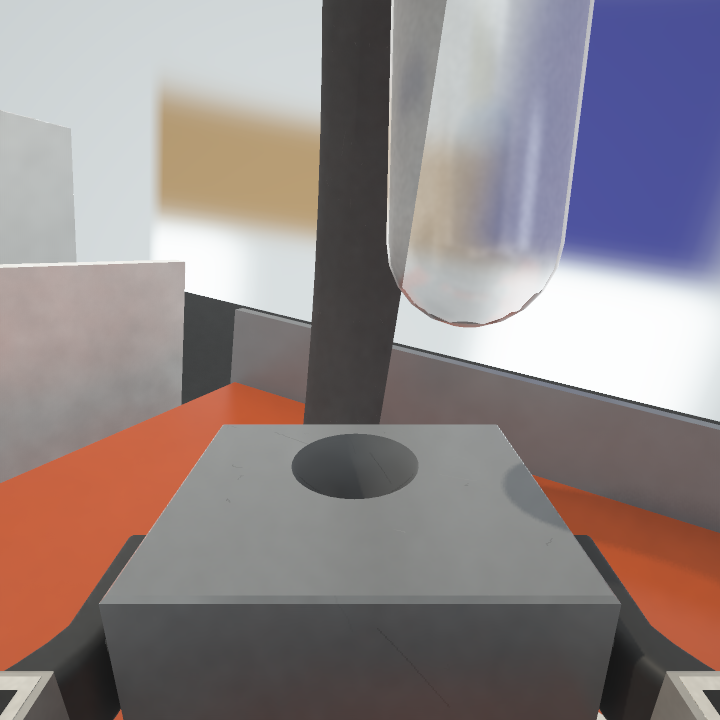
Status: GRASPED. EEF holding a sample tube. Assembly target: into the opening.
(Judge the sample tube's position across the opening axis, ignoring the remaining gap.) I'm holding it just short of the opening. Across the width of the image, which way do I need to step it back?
To the left.

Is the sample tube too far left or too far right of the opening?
right

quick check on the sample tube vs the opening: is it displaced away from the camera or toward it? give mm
toward the camera, 11.8 mm

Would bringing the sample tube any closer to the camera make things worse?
Yes

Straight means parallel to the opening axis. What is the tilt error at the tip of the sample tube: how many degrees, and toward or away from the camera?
1.6° toward the camera

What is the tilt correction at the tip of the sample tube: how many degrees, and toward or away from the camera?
1.6° away from the camera
